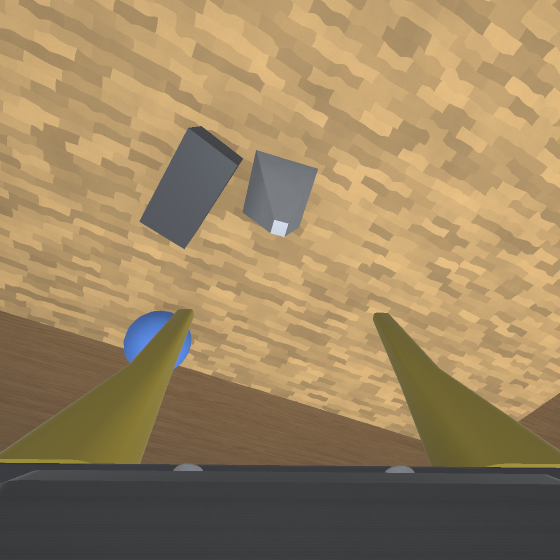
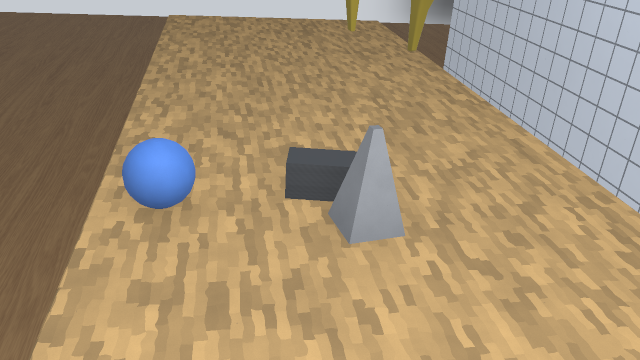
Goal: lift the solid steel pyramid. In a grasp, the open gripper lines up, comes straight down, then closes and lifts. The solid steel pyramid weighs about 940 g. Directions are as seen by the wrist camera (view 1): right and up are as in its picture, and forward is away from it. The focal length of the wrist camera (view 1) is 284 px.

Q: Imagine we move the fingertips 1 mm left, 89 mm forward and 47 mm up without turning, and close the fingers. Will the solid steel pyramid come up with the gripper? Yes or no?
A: No
